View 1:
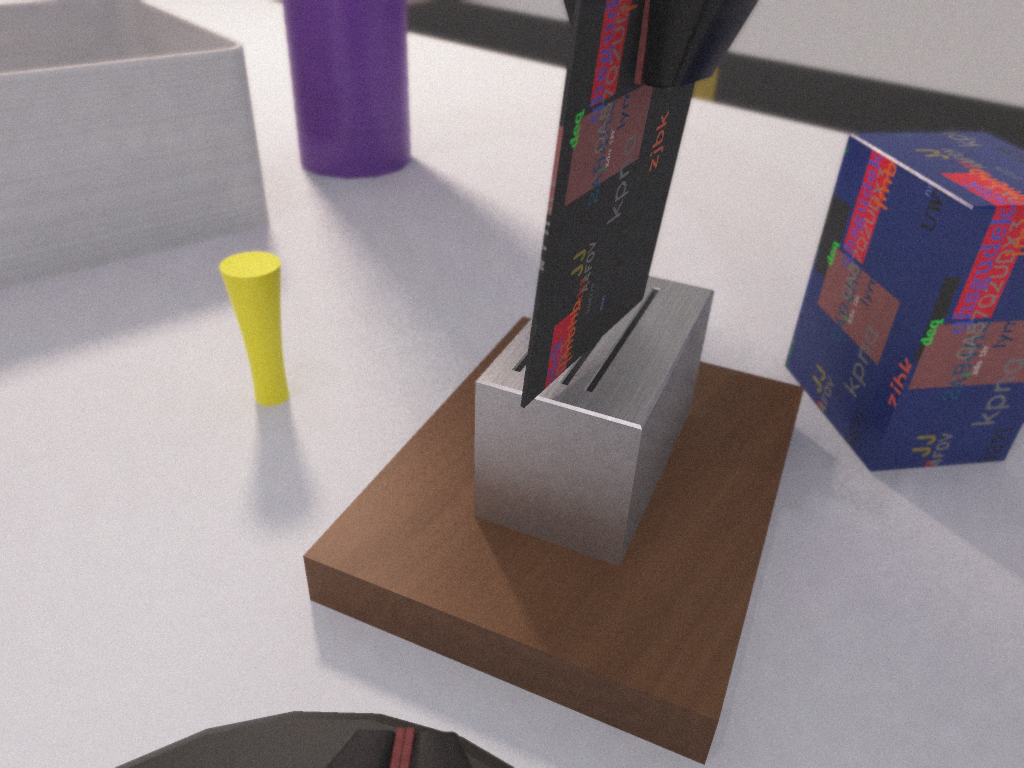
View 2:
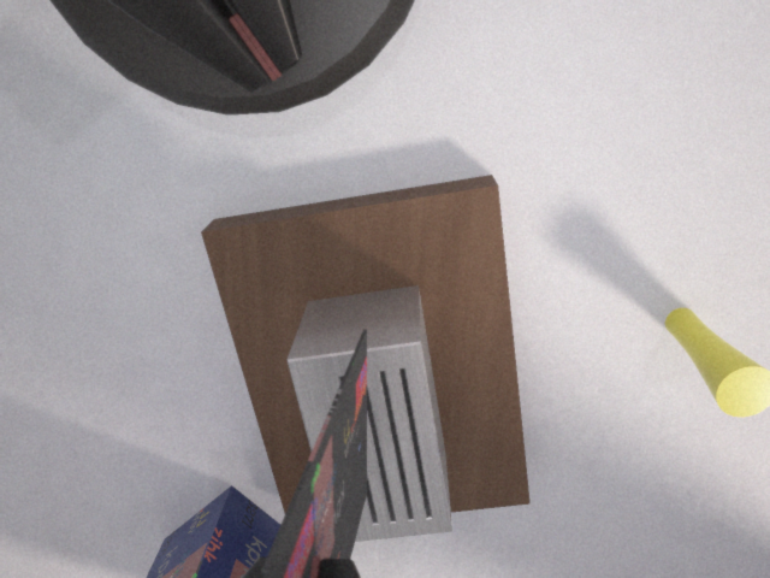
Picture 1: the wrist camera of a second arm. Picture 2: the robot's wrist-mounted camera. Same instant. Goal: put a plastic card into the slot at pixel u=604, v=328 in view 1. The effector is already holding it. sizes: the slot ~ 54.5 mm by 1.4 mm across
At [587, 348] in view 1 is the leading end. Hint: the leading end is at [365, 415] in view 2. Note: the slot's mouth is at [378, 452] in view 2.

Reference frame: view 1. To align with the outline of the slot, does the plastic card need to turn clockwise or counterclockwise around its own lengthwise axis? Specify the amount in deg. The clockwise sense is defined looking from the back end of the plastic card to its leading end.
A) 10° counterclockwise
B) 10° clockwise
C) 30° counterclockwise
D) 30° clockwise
A

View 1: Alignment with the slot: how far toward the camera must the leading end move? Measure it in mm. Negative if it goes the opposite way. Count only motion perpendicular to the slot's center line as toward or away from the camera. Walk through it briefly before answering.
View 1: leading end at [587, 348], slot at [604, 328]
View 2: leading end at [365, 415], slot at [378, 452]
Let g be the gap along the axis, d the offset away from view 1's camera, and s the offset to the right in view 1
s ≈ -3.3 mm
In view 1 it looks -5.0 mm out along the axis: 0.87 g + 0.5 d = -5.0
In view 2 it looks -4.4 mm across the axis (right is positive): 0.49 d - 0.87 s = -4.4
Solving: g = 2.8 mm, d = -14.8 mm
Final answer: -14.8

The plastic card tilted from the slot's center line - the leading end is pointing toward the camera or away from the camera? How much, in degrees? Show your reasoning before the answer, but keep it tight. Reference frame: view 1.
If it were straight, the plastic card would be seen about 59° from end-on
It's seen about 54° from end-on
Its back end leans 59 - 54 = 5° toward the camera, so its leading end points away from the camera
Final answer: Away, 5°

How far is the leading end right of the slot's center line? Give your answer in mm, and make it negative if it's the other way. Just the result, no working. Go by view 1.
-3.3

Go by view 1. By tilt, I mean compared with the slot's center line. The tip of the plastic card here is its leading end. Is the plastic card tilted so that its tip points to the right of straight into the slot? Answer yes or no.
no

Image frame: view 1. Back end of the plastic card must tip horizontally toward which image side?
Left
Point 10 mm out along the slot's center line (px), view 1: [608, 292]
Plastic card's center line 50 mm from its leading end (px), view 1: [629, 138]
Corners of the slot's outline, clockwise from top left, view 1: [632, 284], [637, 285], [568, 382], [562, 380]
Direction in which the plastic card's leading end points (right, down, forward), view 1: [-0.09, 0.76, 0.65]
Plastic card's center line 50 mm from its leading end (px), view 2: [326, 541]
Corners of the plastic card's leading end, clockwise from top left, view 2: [363, 333], [366, 334], [367, 489], [364, 489]
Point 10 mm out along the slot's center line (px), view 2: [376, 474]
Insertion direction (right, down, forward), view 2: [0.03, -0.39, 0.92]
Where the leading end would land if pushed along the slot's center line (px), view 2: [366, 410]
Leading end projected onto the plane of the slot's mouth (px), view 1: [586, 358]

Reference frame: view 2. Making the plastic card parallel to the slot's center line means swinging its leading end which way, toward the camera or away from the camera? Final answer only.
Toward
